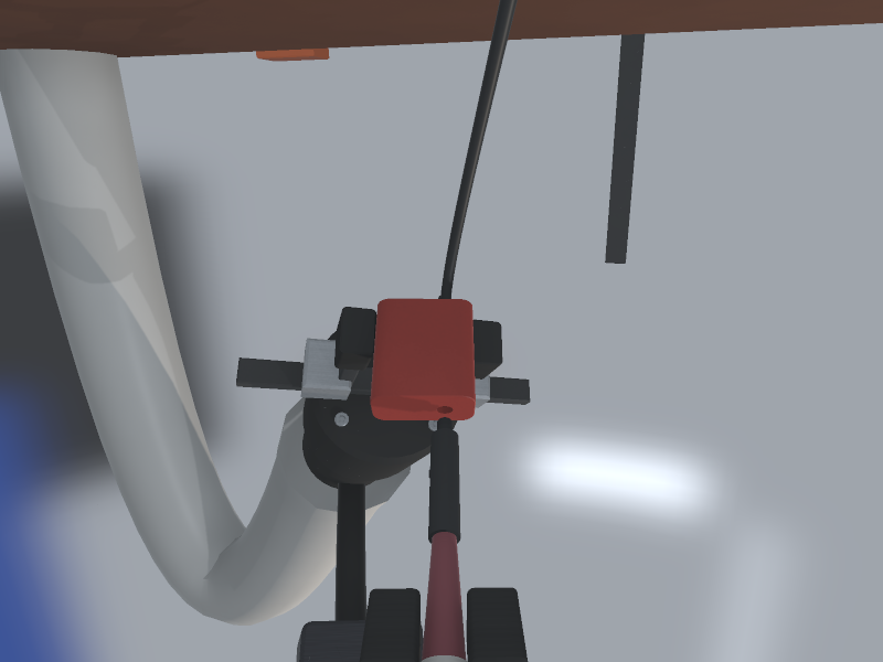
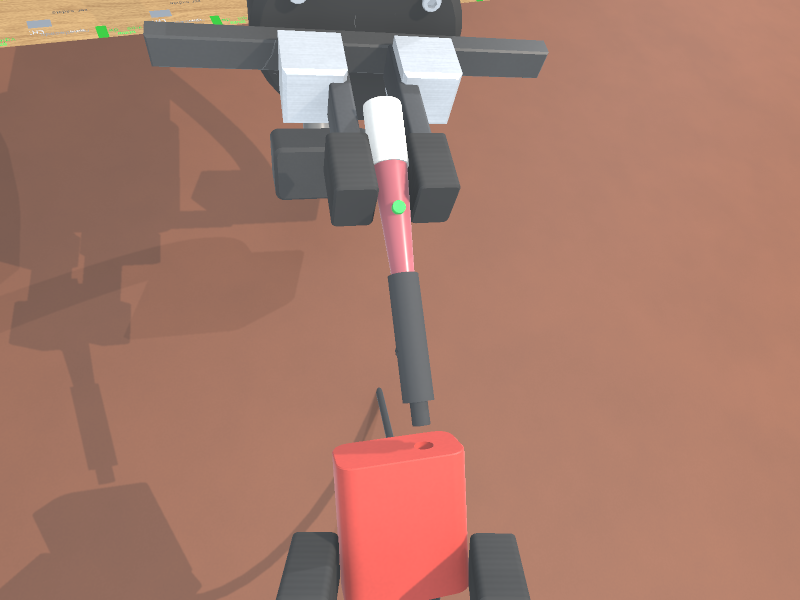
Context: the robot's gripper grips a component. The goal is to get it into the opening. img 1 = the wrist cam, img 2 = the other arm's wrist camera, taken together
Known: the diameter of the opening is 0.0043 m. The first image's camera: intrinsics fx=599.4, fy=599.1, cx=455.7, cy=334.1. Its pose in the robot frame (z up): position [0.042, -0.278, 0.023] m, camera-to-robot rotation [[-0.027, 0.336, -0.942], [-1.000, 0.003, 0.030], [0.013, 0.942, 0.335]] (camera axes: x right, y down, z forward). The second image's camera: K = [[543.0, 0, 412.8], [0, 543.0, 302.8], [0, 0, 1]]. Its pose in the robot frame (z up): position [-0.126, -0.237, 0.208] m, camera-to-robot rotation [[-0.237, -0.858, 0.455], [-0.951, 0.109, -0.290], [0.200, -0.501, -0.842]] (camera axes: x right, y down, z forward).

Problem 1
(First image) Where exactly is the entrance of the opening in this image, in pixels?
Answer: [444, 409]
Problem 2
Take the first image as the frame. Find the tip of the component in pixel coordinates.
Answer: [444, 422]
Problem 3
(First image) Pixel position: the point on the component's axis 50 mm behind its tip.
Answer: [444, 616]
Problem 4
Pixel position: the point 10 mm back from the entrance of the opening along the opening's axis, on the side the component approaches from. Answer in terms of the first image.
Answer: [444, 445]
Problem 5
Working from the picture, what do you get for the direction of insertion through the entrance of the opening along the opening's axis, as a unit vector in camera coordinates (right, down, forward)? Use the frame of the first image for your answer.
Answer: [-0.01, -0.83, 0.56]
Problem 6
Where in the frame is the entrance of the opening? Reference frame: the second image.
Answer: [423, 445]
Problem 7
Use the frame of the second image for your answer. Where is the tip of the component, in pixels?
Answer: [421, 425]
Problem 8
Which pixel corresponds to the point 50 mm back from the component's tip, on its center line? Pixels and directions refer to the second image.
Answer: [394, 204]
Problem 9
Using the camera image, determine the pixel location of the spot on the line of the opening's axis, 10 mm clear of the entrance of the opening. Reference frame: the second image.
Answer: [421, 400]
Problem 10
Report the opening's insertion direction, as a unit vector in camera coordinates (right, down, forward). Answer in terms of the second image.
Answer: [0.05, 0.99, 0.13]
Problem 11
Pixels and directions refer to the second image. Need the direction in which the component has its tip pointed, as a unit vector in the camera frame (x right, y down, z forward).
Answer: [0.12, 0.98, -0.15]
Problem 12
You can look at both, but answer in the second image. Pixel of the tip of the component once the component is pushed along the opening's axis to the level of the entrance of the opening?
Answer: [422, 443]
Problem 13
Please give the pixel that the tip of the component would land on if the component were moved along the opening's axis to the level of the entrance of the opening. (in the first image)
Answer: [444, 407]
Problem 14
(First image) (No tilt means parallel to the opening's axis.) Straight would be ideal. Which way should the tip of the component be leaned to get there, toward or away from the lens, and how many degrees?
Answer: Toward the lens, 16°
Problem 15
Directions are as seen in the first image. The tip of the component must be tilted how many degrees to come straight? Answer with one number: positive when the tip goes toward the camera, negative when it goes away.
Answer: +16°
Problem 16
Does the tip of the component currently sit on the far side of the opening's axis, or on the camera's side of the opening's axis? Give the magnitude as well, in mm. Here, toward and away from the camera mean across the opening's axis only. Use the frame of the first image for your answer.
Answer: camera's side, 1.1 mm
